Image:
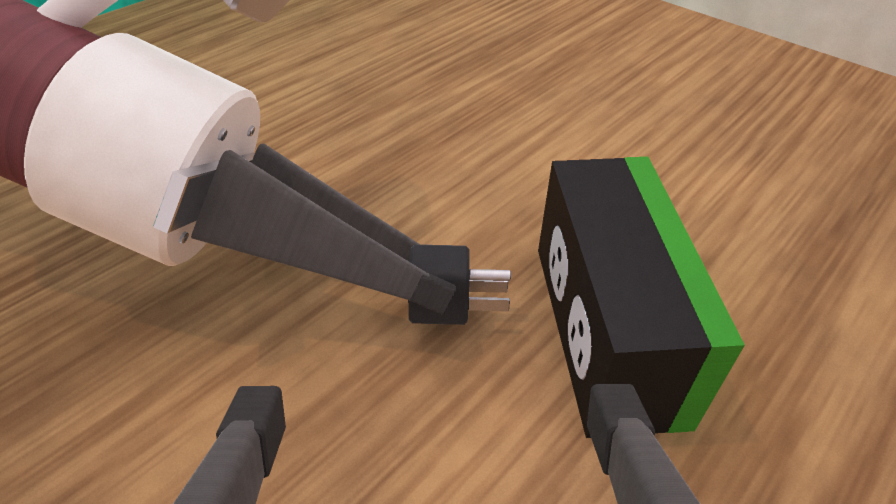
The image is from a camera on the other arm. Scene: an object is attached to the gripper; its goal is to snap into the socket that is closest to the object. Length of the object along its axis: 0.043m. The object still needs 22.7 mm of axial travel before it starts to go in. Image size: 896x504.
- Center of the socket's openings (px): (557, 263)
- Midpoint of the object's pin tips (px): (509, 286)
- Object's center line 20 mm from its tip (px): (463, 285)
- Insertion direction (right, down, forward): [1.00, -0.05, 0.06]
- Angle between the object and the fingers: 24°
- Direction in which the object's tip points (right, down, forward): [1.00, 0.03, -0.01]
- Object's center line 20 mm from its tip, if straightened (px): (463, 288)
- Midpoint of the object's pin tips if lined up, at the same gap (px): (507, 266)
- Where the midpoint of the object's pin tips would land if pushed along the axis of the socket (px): (560, 283)
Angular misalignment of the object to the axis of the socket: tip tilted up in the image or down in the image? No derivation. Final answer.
Down
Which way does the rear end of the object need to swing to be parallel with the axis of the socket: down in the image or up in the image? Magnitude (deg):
Down, 4°
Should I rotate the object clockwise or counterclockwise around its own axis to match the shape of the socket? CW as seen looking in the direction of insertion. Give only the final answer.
Clockwise
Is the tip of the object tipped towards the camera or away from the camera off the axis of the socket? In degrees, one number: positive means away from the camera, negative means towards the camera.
-4
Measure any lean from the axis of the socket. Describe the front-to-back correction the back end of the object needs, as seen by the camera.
Leaning toward the camera
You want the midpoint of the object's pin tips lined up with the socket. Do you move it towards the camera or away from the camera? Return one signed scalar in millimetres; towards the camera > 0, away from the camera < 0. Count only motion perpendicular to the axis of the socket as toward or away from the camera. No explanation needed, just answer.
-4
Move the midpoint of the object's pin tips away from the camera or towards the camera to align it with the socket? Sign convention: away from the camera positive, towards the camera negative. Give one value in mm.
4
